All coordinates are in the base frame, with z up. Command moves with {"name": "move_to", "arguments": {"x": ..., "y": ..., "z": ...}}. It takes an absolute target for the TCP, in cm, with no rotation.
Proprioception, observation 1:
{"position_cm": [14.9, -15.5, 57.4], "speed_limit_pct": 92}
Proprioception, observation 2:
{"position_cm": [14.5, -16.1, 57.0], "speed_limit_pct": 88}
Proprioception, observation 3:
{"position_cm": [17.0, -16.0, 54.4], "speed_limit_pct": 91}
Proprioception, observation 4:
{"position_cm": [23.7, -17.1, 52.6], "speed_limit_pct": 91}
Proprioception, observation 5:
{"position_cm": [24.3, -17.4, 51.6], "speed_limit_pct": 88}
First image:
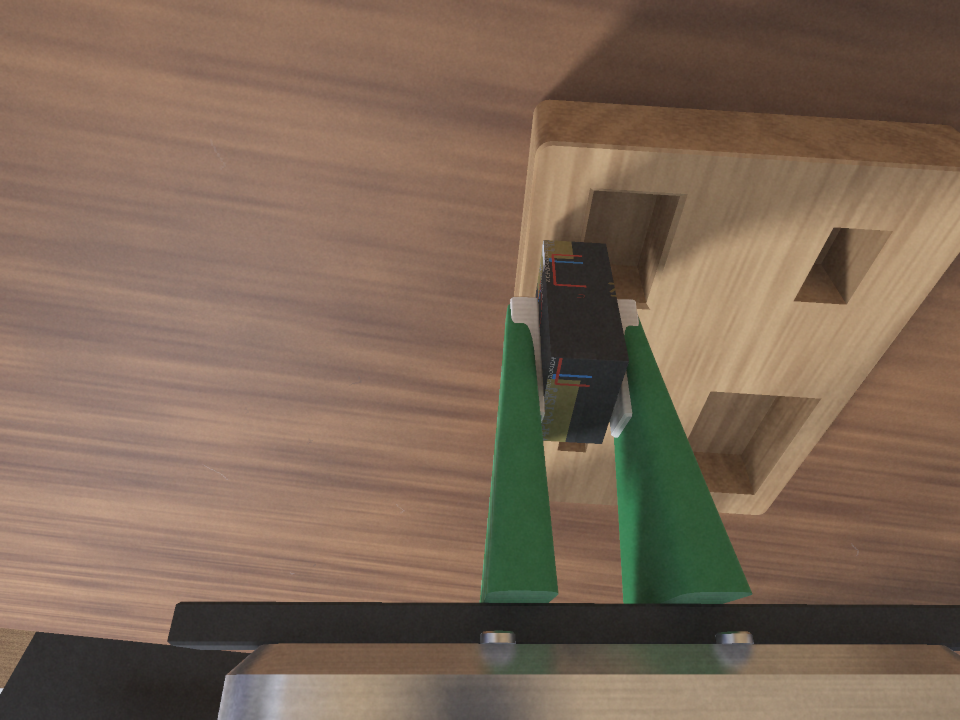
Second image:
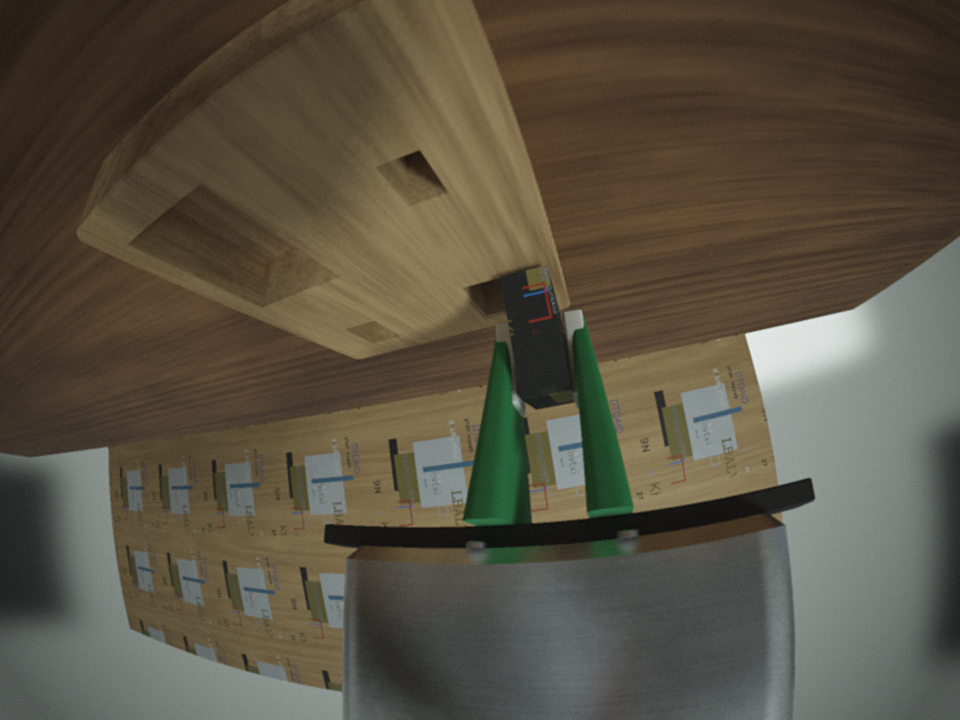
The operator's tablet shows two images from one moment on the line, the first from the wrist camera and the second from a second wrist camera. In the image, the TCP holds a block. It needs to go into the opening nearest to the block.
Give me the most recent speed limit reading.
88%
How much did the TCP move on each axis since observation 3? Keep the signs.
[7.3, -1.4, -2.8]
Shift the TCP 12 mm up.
{"name": "move_to", "arguments": {"x": 24.3, "y": -17.4, "z": 52.8}}
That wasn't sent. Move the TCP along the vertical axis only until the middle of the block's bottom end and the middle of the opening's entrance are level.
{"name": "move_to", "arguments": {"x": 24.3, "y": -17.4, "z": 51.4}}
